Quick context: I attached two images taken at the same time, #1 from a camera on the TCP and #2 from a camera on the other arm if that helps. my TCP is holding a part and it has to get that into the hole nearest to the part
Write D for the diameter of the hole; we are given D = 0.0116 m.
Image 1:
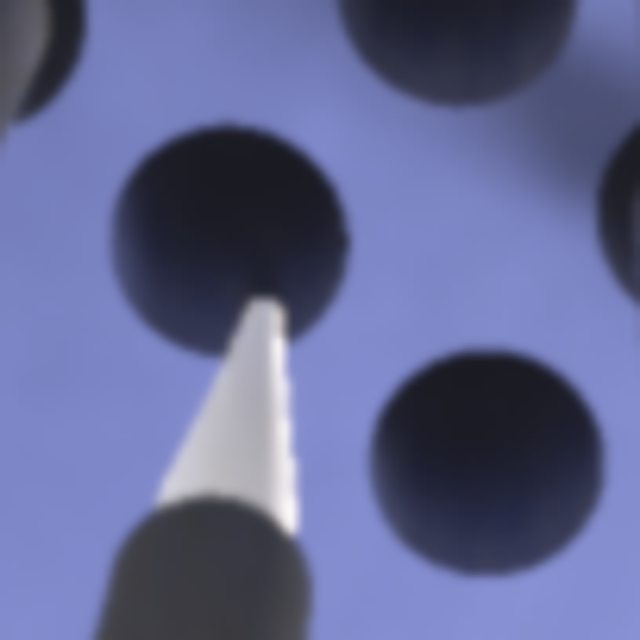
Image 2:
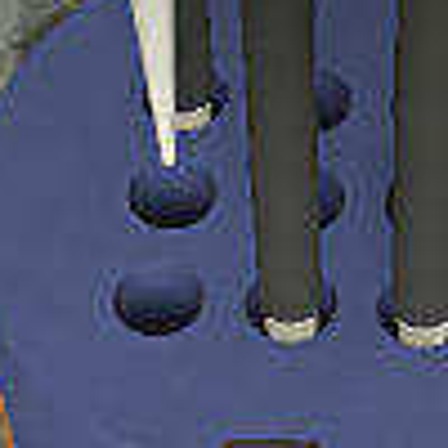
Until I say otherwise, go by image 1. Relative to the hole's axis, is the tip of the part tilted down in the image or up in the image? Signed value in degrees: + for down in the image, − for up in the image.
0
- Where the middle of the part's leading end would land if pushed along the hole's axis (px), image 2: [174, 208]
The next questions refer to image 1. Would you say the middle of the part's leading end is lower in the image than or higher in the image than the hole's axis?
Lower
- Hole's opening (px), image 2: [172, 193]
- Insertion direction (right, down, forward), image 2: [-0.08, 0.57, 0.82]
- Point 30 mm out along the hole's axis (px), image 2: [155, 37]
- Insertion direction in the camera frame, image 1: [-0.01, -0.28, 0.96]
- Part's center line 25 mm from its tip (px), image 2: [154, 24]
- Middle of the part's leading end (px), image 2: [168, 159]
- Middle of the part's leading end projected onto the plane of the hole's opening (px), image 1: [273, 266]
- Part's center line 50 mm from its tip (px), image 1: [205, 623]
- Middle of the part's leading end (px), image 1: [264, 314]
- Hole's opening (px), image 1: [229, 242]
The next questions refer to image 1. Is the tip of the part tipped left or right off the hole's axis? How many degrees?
0°
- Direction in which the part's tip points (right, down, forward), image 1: [-0.01, -0.28, 0.96]
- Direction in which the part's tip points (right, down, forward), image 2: [-0.08, 0.57, 0.82]
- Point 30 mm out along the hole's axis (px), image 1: [194, 396]
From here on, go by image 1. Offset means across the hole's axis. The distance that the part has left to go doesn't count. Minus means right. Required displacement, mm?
2 mm
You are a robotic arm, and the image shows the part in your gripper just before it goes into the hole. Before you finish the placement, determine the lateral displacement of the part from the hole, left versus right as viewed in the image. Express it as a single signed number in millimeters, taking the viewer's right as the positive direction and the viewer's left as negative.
+2 mm
